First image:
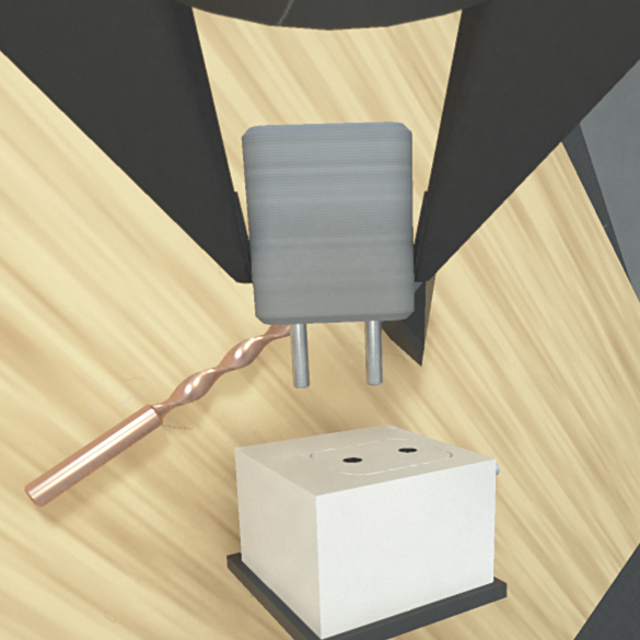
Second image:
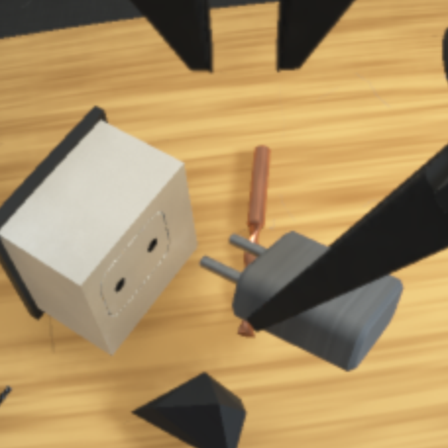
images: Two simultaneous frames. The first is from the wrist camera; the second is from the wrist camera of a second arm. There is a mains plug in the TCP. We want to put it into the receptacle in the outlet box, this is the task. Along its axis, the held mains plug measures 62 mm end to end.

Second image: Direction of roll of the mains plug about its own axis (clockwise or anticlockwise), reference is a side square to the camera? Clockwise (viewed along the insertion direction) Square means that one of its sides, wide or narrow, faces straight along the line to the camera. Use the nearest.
Anticlockwise
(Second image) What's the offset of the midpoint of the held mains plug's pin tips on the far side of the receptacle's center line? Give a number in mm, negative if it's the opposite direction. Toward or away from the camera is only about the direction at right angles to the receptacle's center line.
0
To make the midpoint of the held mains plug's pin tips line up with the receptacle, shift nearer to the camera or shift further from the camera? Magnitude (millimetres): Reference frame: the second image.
0 mm
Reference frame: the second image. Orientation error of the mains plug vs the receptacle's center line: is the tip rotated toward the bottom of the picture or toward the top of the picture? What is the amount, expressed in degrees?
Down, 3°
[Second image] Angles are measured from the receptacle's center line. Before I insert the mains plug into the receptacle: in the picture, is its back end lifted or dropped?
Lifted
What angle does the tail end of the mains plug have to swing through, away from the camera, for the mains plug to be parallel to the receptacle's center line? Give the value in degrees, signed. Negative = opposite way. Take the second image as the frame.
1
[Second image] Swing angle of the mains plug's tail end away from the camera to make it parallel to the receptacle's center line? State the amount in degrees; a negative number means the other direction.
1
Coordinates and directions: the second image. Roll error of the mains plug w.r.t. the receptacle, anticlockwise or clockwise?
Clockwise
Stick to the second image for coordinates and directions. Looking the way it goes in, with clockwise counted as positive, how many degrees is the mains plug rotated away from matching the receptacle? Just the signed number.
+28
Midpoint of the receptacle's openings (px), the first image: (380, 455)
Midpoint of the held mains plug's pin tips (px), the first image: (338, 385)
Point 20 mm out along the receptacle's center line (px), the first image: (379, 387)
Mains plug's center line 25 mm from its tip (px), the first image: (333, 288)
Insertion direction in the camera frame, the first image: [0.02, 0.98, 0.21]
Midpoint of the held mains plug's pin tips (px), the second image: (217, 249)
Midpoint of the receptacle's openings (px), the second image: (136, 265)
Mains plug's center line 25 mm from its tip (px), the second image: (280, 279)
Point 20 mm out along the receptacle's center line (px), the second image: (182, 292)
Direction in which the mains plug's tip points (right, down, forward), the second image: [-0.87, -0.40, 0.29]
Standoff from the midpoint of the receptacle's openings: 23 mm
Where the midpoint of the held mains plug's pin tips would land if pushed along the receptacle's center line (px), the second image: (162, 219)
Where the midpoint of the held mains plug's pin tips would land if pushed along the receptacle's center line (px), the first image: (340, 470)
